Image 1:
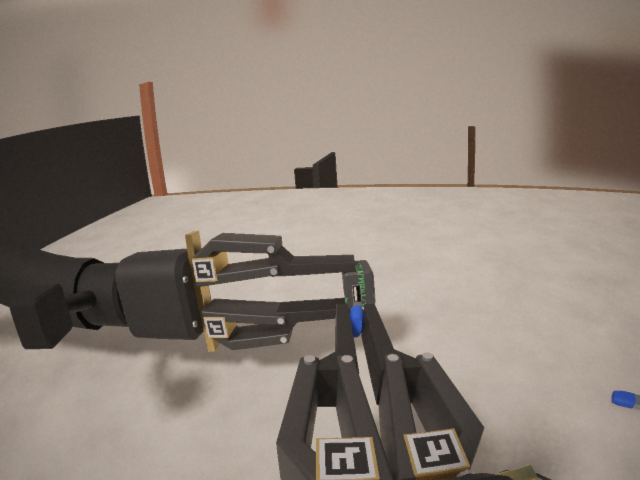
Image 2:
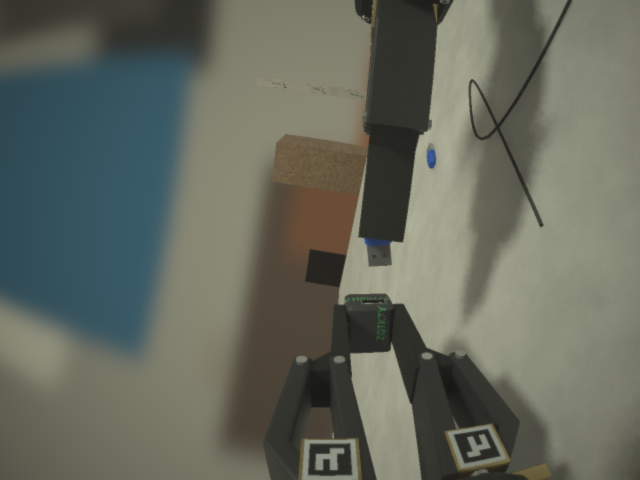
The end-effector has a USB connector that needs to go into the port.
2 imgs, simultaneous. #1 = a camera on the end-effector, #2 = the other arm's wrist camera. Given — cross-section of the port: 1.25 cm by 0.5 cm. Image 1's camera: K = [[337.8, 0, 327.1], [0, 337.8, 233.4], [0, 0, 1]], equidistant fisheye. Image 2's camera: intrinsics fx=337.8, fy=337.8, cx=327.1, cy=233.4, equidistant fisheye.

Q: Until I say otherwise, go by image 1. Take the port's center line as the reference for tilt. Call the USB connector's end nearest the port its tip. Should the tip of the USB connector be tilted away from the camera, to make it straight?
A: No
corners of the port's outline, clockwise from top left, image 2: (361, 299), (383, 299), (385, 302), (362, 303)
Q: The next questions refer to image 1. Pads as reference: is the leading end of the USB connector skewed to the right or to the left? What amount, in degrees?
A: right, 7 degrees
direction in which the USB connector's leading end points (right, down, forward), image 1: [0.09, -0.06, 0.99]
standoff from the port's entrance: 22.0 mm
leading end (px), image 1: (356, 311)
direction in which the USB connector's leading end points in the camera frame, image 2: [0.14, 0.94, 0.32]
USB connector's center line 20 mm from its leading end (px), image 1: (356, 321)
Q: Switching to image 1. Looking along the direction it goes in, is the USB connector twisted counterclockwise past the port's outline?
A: No.
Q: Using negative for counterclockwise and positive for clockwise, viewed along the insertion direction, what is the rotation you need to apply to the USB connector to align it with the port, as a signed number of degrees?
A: -13°
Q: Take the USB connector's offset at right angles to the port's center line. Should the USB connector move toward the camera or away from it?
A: toward
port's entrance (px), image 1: (357, 294)
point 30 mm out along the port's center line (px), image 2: (375, 248)
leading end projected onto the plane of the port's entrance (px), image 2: (378, 303)
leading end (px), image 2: (380, 264)
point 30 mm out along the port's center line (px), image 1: (362, 312)
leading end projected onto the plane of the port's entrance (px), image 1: (353, 297)
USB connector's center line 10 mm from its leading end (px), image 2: (378, 246)
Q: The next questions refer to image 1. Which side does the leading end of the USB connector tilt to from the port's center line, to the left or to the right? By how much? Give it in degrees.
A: right, 4 degrees
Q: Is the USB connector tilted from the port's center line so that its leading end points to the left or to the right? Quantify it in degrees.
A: right, 4 degrees
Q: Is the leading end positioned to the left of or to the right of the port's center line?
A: left
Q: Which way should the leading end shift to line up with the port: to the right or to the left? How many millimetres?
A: right, 3.1 mm
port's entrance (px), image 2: (373, 301)
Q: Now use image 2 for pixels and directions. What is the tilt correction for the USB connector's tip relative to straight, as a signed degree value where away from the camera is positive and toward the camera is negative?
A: -7°
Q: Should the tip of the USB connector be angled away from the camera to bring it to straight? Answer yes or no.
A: no
